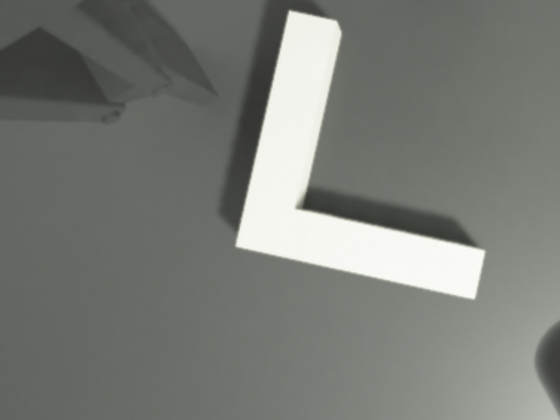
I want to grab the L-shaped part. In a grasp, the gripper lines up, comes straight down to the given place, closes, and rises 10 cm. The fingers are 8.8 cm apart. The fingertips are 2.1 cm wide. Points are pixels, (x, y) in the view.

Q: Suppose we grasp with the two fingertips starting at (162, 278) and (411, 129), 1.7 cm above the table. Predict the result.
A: A finger catches its edge, and pushes it aside.
